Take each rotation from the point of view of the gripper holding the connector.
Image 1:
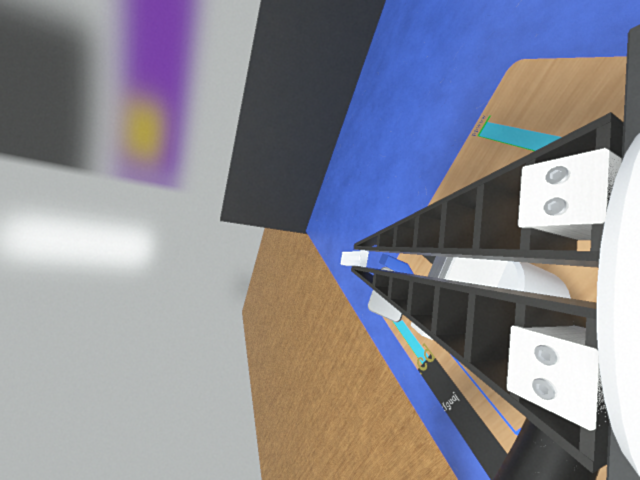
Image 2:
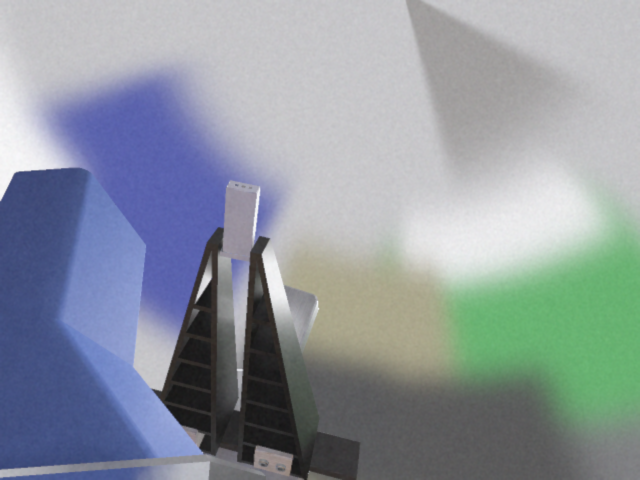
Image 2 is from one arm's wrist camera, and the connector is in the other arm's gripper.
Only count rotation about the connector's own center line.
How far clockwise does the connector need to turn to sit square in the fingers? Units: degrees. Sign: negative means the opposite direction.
-7
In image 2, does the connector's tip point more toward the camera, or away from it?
toward
